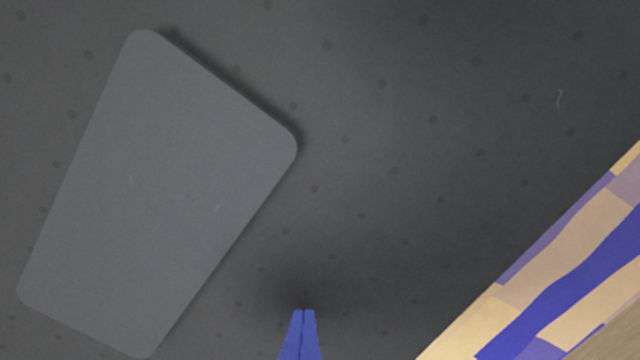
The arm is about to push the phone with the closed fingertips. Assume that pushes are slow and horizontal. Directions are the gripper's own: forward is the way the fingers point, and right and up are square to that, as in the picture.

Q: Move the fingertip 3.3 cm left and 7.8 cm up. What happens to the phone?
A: It slides, and turns counterclockwise by about 20° (seen from above).
